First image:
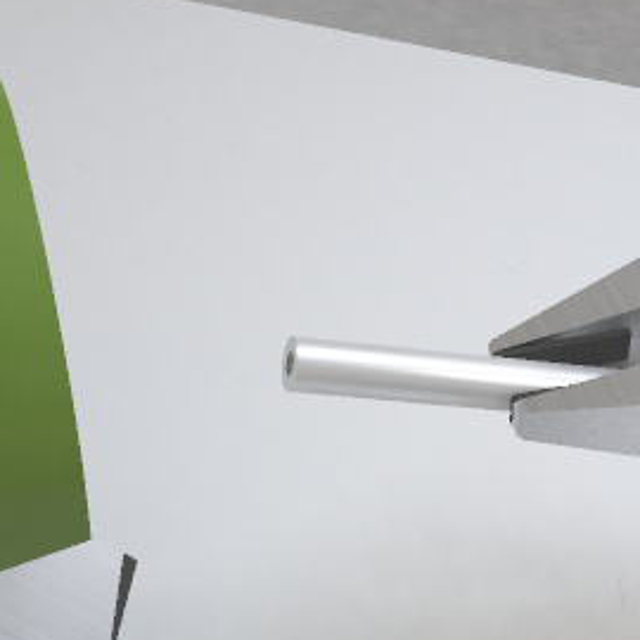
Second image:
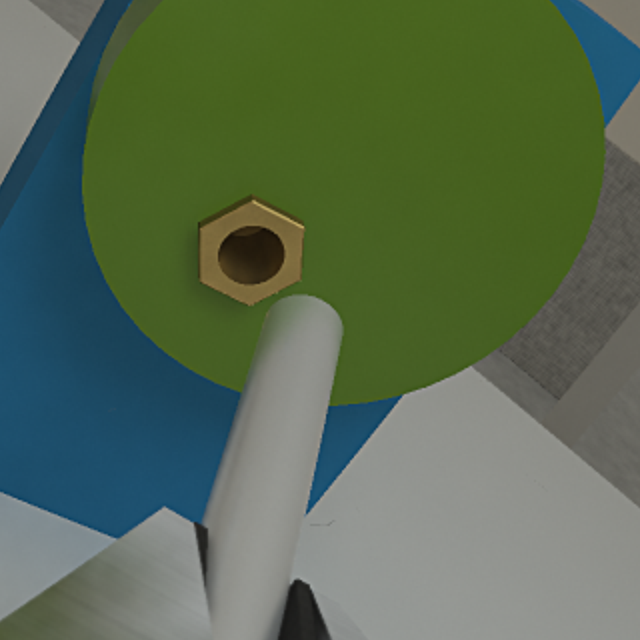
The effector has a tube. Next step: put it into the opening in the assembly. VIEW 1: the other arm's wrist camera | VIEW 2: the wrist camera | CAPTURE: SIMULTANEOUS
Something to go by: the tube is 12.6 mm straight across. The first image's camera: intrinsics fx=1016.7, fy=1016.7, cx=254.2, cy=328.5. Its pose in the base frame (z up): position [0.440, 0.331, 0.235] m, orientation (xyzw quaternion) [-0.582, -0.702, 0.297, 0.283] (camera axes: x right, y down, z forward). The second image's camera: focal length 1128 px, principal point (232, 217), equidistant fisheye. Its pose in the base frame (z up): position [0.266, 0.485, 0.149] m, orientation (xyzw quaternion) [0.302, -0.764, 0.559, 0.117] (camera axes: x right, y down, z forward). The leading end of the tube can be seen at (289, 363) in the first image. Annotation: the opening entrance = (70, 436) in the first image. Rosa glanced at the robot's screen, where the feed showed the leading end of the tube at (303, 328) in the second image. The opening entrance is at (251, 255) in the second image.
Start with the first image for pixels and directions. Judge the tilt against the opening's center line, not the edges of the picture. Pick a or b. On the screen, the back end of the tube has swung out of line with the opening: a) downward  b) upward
a
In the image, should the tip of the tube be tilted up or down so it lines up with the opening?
down
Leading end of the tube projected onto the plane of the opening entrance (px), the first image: (69, 407)
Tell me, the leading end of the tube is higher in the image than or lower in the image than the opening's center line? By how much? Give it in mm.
Higher, 6.3 mm
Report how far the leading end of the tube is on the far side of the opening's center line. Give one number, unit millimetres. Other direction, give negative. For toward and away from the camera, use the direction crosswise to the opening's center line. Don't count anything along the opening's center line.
-12.6
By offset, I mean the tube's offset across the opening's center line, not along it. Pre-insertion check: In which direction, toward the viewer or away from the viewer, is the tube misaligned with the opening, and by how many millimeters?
Toward the viewer, 12.6 mm
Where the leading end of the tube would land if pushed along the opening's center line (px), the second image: (270, 194)
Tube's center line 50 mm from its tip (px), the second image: (244, 555)
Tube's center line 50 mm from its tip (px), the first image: (493, 383)
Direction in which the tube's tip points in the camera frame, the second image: [0.20, -0.49, 0.85]
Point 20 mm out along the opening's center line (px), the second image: (261, 306)
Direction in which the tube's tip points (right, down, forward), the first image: [-0.97, -0.10, -0.24]
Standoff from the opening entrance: 49.4 mm
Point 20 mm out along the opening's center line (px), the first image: (158, 418)
